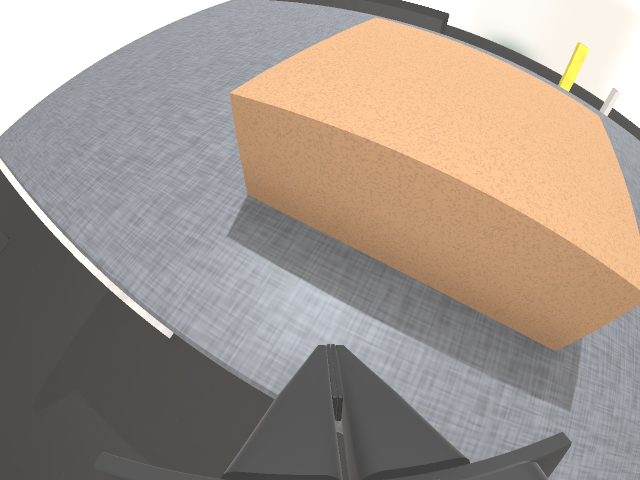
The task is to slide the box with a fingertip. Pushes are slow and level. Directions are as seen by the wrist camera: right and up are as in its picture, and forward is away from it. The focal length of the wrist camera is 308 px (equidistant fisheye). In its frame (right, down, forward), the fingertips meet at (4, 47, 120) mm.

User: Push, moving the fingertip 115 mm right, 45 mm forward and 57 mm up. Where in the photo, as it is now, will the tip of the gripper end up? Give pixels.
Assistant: (513, 224)

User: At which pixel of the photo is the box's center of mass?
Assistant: (464, 138)

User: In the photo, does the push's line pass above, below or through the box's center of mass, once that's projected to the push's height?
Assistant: Below it

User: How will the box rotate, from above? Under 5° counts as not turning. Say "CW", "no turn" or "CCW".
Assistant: CCW
